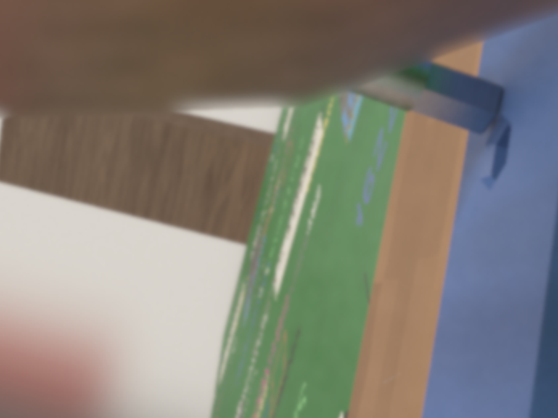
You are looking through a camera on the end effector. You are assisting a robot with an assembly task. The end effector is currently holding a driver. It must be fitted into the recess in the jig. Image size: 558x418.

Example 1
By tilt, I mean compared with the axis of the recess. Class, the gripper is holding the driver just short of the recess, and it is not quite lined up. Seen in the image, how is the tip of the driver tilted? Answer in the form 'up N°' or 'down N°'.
down 7°

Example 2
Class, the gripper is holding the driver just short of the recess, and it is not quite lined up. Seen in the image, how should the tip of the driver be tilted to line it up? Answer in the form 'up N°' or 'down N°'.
up 7°

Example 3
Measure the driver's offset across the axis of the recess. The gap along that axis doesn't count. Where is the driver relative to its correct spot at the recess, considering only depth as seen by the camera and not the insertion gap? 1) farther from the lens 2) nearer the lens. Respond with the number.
1

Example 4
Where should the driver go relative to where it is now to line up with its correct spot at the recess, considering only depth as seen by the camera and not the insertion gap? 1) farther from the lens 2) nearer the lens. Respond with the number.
2

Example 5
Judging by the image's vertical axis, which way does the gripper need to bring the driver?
Down

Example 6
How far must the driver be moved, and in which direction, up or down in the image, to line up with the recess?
5.4 mm down

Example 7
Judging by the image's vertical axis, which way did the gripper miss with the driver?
Up

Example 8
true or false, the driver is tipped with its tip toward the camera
false

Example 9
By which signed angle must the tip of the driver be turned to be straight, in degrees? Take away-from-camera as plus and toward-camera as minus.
-3°
